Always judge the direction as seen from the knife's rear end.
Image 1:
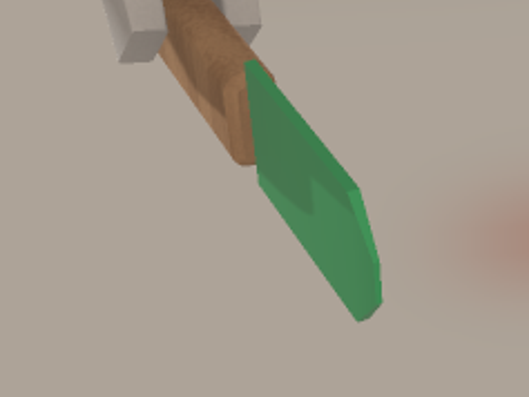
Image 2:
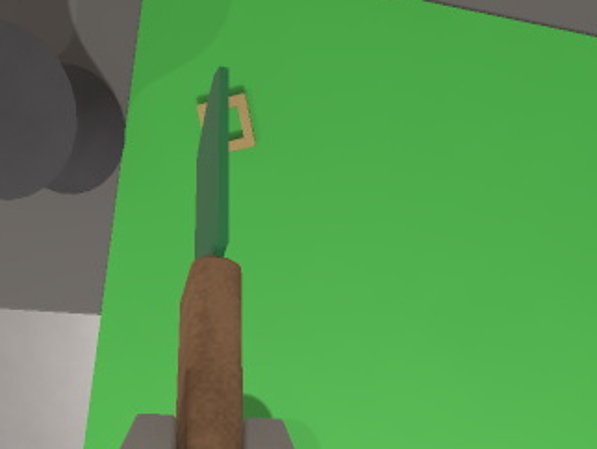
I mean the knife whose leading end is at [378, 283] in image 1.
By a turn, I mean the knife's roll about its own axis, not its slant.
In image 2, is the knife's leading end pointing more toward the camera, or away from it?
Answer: away
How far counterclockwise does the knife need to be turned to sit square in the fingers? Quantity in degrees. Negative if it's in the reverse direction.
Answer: 11
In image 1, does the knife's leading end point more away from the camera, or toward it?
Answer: toward
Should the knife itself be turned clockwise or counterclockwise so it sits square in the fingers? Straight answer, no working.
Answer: counterclockwise
